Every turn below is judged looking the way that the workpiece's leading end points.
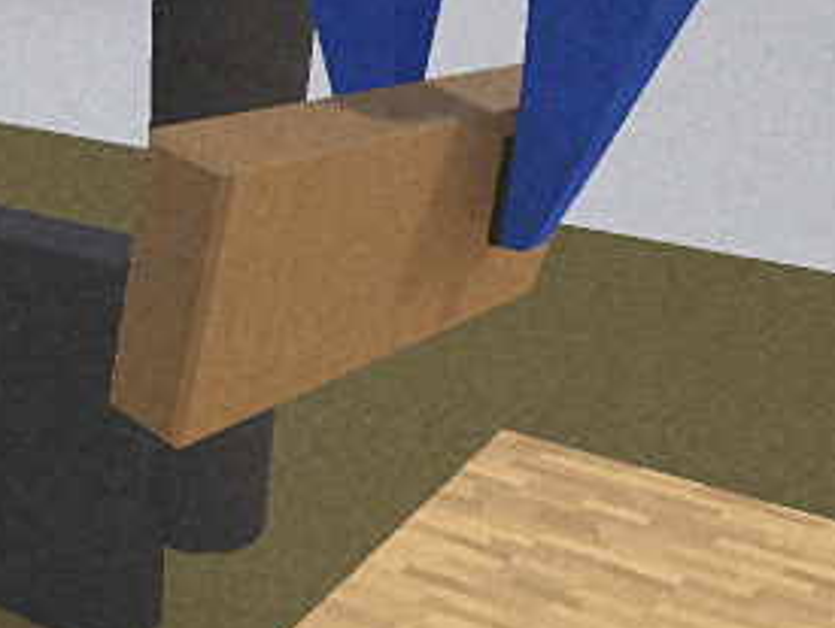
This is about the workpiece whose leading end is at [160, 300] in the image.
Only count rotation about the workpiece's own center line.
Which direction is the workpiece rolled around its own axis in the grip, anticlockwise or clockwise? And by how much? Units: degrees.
anticlockwise, 11°

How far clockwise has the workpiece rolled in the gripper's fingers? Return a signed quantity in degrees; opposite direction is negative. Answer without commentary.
-11
